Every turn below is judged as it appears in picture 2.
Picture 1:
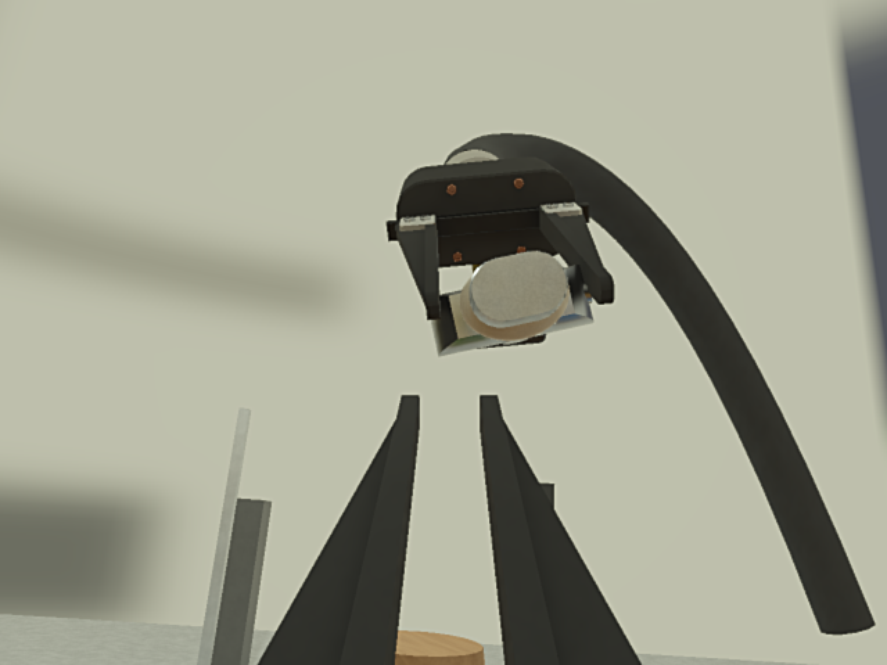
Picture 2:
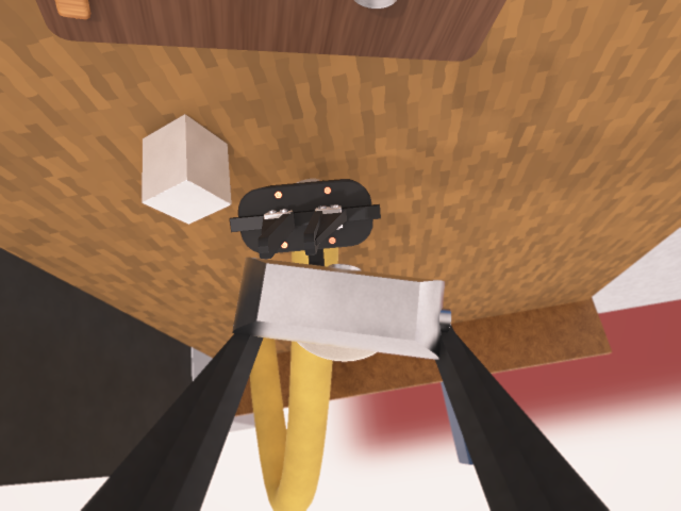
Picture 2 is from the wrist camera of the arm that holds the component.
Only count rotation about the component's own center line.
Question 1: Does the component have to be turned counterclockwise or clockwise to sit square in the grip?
counterclockwise
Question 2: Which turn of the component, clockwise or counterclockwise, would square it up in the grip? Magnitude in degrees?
counterclockwise, 7°
